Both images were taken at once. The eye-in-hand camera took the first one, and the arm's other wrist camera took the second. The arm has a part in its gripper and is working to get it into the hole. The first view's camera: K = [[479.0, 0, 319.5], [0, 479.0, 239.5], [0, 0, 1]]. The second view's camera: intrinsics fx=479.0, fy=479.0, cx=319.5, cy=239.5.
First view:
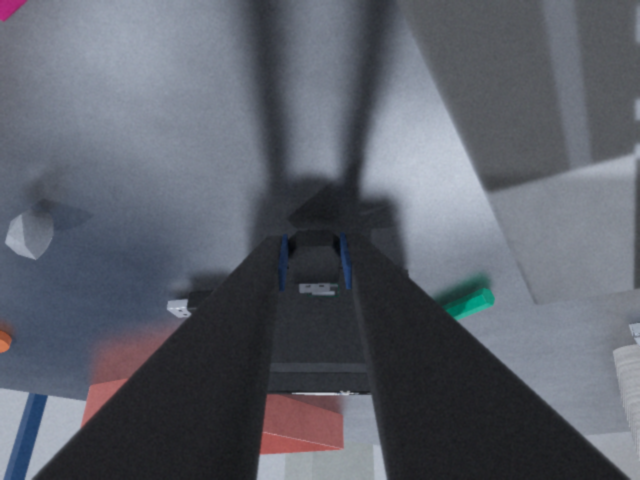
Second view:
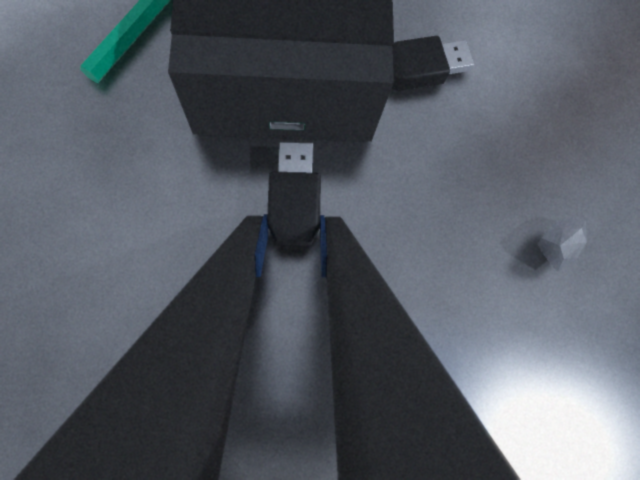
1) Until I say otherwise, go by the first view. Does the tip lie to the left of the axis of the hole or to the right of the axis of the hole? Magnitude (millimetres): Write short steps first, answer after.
Tip at (314, 287), hole at (323, 290)
Gap along the axis ≈ 9.1 mm
Pushed straight in, it lands at (314, 296)
Its miss has a component of 8.4 px to the left
Scale that way ≈ 2.37 px/mm
Offset = 8.4 / 2.37 = 3.5 mm
Answer: left, 3.5 mm
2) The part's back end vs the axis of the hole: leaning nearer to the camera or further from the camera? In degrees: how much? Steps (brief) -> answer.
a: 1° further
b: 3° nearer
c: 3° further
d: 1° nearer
If it were straight, the part would be seen about 24° from end-on
It's seen about 27° from end-on
Its back end leans 27 - 24 = 3° further from the camera, so its tip points nearer to the camera
Answer: c
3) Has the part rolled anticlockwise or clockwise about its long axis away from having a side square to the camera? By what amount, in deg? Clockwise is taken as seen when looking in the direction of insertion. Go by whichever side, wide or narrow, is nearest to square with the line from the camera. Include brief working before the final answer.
Across its tip, its midline runs from (299, 288) to (329, 287)
Square to the camera, that would run from (299, 287) to (329, 287)
So it's rolled about 1° anticlockwise
Answer: anticlockwise, 1°
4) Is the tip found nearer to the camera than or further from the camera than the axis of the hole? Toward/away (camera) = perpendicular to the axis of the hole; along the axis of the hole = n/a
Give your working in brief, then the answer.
The first view: tip at (314, 287), hole at (323, 290)
The second view: tip at (296, 145), hole at (287, 126)
Let g be the gap along the axis, d the offset away from the first view's camera, and s the offset to the right in the first view
s ≈ -3.6 mm
In the first view it looks 0.9 mm out along the axis: 0.4 g + 0.92 d + 0.02 s = 0.9
In the second view it looks 6.6 mm out along the axis: 0.88 g + 0.47 d + 0.01 s = 6.6
Solving: g = 9.1 mm, d = -2.9 mm
Answer: nearer
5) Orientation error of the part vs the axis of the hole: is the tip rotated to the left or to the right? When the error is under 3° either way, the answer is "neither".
neither
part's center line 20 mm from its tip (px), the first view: (314, 262)
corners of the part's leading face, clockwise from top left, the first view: (299, 283), (329, 282), (329, 292), (299, 293)
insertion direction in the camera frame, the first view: [0.00, 0.49, 0.87]
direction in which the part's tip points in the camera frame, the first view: [-0.01, 0.54, 0.84]
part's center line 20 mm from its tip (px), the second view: (294, 197)
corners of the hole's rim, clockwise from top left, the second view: (270, 121), (304, 123), (303, 130), (270, 128)
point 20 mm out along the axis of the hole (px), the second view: (285, 175)
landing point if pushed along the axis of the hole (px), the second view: (296, 122)
